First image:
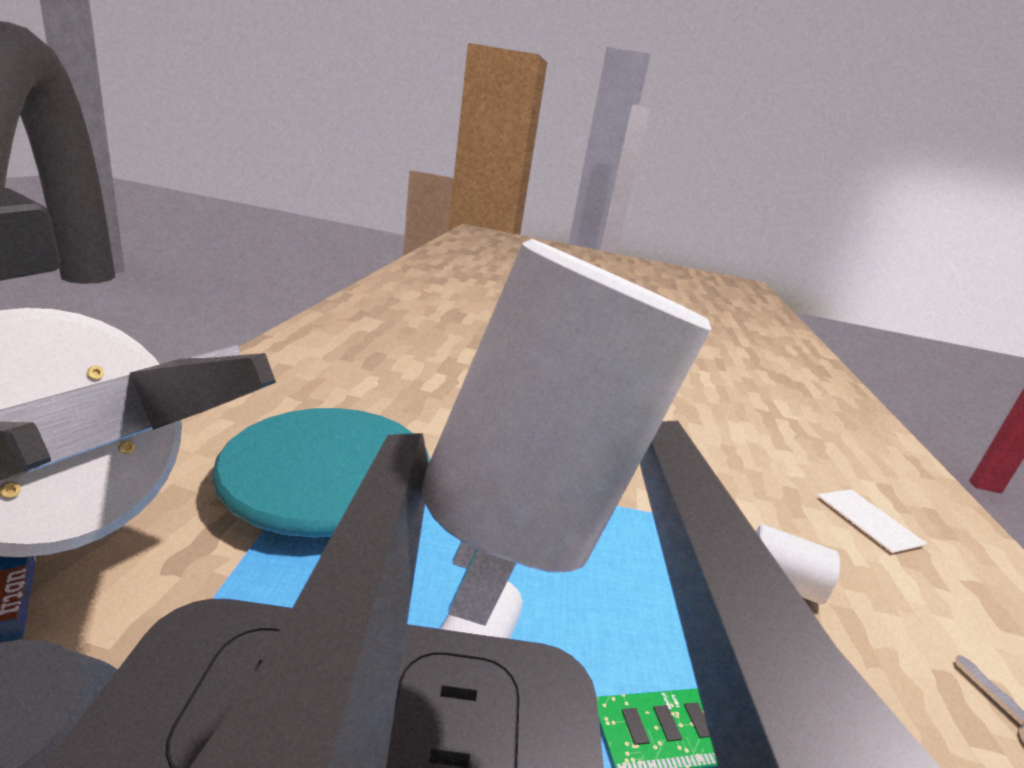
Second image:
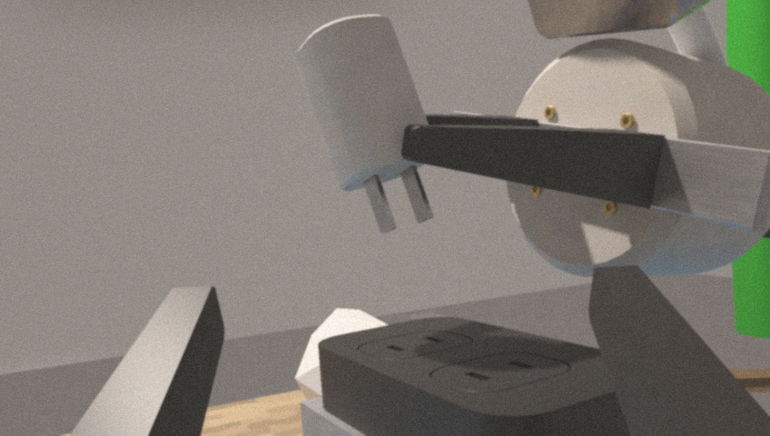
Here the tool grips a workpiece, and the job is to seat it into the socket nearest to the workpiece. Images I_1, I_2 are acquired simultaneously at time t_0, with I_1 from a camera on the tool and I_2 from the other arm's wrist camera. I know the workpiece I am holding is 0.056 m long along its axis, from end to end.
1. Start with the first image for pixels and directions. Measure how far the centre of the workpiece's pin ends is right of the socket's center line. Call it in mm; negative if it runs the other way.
-1.6
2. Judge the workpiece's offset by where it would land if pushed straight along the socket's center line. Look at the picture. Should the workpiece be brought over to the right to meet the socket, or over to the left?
right
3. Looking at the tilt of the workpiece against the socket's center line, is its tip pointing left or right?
left
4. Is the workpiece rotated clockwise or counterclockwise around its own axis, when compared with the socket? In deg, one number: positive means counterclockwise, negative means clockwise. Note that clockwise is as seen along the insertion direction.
3
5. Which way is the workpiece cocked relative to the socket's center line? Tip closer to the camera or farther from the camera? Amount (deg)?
closer, 9°
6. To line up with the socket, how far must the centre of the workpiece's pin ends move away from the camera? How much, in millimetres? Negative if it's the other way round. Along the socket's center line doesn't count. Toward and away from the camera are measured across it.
-0.3
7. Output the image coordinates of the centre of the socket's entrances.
x=454, y=724
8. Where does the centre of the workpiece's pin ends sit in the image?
x=467, y=591
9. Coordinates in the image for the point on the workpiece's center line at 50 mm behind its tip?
x=597, y=318
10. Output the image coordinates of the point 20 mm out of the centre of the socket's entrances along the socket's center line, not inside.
x=467, y=650
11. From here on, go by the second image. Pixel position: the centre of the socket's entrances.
x=415, y=343
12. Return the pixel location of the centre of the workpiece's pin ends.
x=408, y=226
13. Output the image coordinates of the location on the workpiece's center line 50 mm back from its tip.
x=348, y=58
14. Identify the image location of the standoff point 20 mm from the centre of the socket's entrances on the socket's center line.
x=409, y=272
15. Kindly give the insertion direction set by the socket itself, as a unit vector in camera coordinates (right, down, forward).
[0.08, 1.00, 0.05]
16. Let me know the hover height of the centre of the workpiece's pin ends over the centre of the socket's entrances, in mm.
33.1 mm
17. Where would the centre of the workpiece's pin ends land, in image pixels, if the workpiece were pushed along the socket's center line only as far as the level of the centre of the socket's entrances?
x=417, y=345
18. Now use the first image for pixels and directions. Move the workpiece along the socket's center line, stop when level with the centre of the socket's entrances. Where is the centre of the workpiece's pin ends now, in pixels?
x=446, y=721
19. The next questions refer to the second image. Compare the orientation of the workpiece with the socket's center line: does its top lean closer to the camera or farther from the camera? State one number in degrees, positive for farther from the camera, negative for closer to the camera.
8
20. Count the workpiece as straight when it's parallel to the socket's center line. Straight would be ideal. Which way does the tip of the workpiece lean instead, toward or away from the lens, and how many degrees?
Toward the lens, 8°
